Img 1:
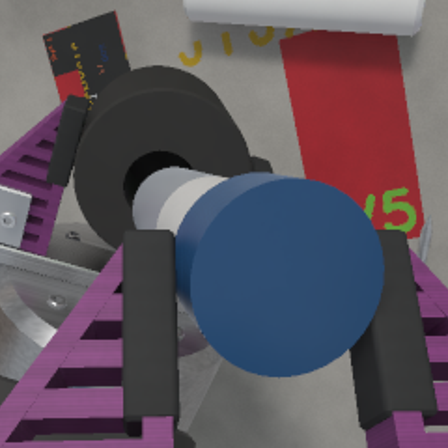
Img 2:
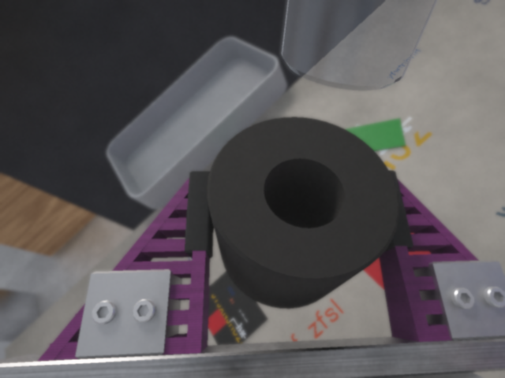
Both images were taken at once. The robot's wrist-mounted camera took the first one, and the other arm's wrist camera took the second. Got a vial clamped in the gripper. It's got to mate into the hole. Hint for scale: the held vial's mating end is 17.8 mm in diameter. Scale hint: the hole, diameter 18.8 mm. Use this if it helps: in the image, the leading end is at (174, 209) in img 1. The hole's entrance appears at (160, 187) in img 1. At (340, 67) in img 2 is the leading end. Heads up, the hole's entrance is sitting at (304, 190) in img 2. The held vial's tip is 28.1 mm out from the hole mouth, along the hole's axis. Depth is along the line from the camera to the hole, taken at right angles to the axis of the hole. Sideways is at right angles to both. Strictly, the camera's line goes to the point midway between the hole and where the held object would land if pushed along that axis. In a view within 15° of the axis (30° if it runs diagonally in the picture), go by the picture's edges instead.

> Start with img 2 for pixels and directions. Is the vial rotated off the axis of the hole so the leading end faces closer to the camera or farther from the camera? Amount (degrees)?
closer, 15 deg

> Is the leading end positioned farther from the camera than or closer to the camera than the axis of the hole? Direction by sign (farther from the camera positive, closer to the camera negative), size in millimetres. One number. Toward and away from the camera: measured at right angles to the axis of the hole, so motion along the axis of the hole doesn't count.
4

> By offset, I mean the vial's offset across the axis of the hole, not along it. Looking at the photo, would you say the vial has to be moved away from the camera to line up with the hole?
No
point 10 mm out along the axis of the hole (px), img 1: (162, 200)
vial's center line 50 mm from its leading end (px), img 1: (235, 247)
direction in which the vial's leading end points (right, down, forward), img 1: [-0.19, -0.23, 0.95]
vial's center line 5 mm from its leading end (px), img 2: (350, 28)
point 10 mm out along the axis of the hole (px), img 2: (314, 164)
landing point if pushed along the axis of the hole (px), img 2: (303, 175)
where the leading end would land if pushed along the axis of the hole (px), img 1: (167, 171)

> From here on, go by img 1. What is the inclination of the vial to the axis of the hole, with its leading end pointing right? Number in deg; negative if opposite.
-8

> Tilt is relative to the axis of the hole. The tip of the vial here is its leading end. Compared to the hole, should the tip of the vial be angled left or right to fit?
Right.
